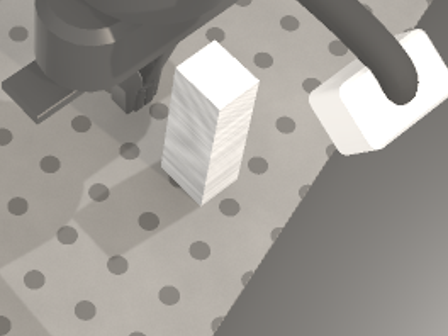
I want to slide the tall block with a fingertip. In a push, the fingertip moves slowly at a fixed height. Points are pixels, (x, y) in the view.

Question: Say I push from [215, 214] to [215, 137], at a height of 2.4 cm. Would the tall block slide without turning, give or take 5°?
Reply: No
